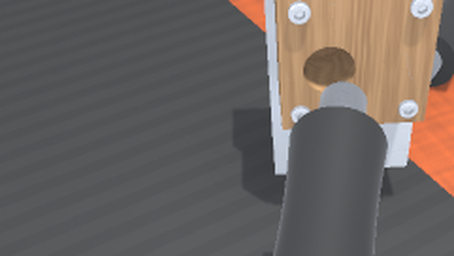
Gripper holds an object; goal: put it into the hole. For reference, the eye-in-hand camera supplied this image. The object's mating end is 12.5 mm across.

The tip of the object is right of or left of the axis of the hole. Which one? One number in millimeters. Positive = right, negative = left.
+2.2
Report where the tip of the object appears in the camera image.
(343, 100)
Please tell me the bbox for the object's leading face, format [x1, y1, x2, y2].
[321, 81, 365, 117]
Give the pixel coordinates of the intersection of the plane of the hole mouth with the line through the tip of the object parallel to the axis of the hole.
(340, 83)
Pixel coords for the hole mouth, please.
(329, 69)
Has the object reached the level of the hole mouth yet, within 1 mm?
No
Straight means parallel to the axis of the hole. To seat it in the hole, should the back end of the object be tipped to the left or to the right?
right
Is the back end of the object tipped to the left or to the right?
left
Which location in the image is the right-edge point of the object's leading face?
(365, 98)
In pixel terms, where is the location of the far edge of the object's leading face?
(346, 117)
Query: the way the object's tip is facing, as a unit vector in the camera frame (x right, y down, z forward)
[0.11, -0.73, 0.68]
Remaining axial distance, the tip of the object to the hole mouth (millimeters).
7.7 mm
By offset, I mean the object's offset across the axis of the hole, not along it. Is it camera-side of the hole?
No.
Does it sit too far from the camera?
Yes.
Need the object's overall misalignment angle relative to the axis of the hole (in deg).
11
